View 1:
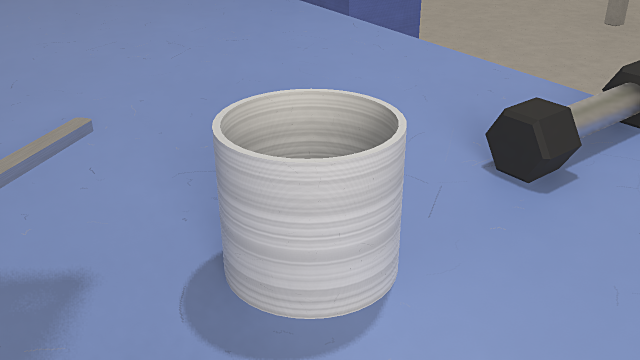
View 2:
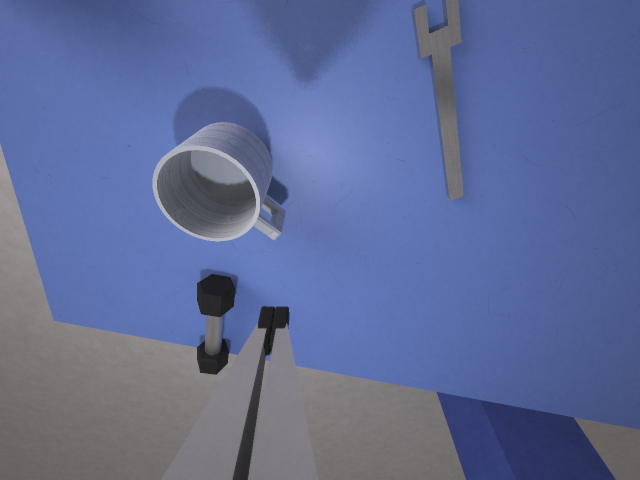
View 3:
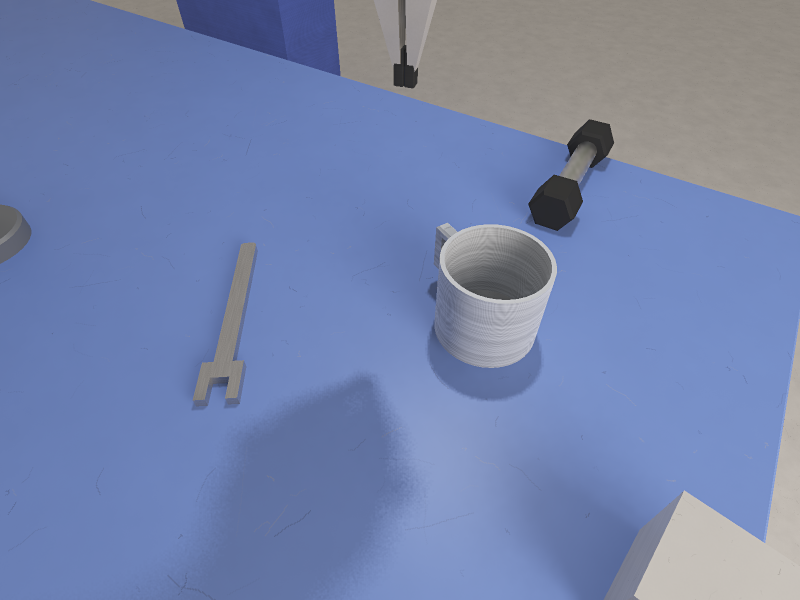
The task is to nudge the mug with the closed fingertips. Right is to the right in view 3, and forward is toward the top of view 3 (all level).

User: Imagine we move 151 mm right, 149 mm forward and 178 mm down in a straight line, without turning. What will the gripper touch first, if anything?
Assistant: The dumbbell
